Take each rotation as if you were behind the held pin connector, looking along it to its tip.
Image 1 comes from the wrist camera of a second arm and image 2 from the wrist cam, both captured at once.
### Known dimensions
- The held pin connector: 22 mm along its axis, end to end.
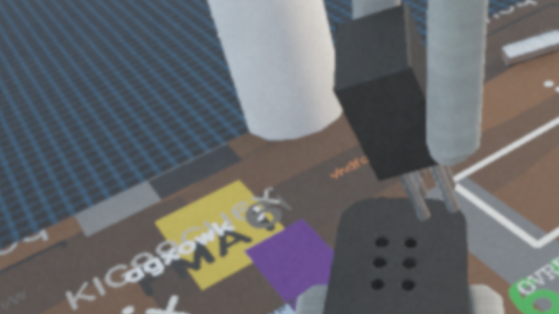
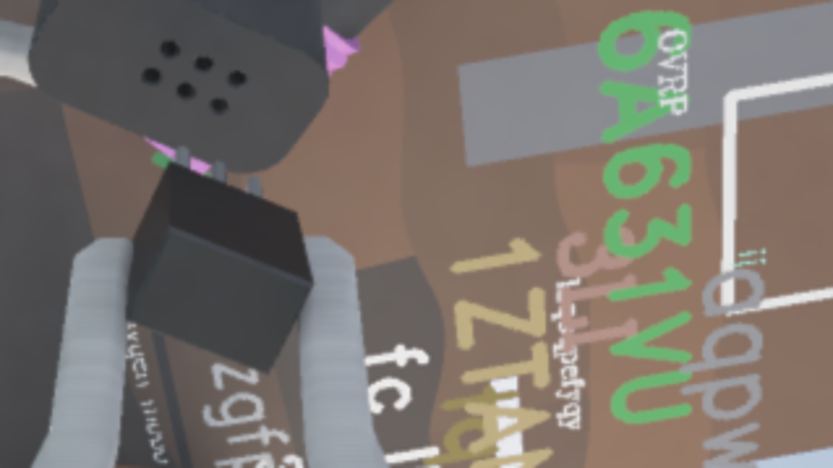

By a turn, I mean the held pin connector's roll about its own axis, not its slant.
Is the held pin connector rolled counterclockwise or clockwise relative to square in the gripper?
Clockwise
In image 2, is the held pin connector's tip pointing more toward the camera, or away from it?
Away
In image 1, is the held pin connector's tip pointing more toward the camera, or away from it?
Away
